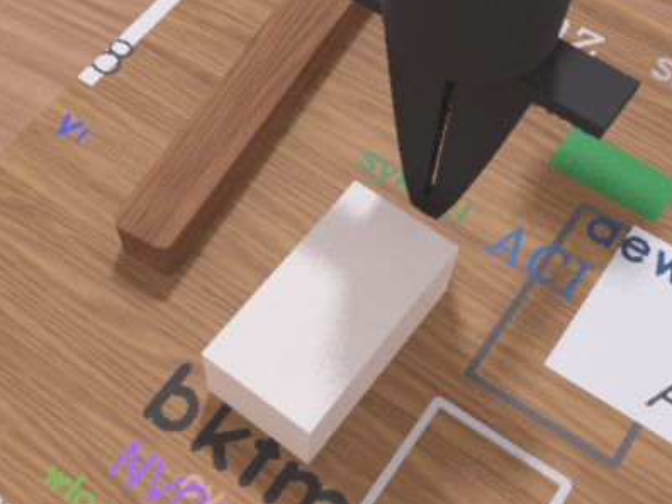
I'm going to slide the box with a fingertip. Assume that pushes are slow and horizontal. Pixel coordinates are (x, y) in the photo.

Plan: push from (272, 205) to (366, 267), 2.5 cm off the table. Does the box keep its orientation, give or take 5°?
No
